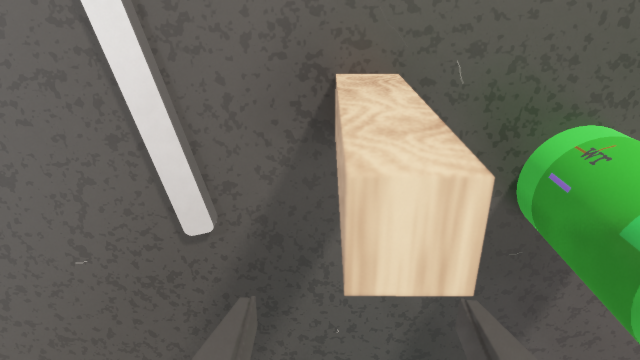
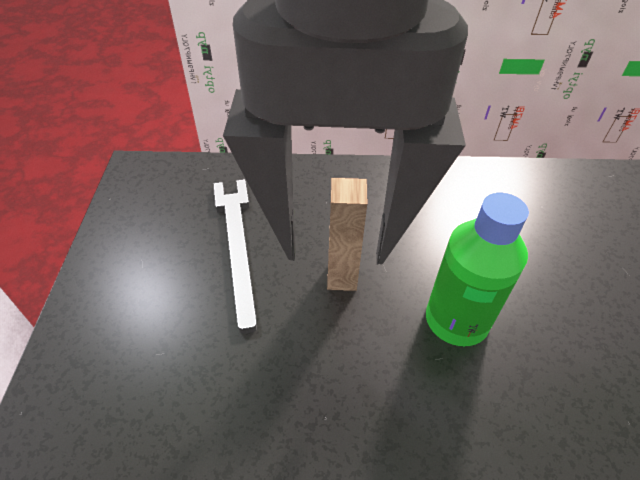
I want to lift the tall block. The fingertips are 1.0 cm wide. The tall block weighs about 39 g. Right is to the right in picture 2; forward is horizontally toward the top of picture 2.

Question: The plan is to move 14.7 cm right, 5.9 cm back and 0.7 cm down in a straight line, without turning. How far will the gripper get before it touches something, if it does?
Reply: About 4.9 cm
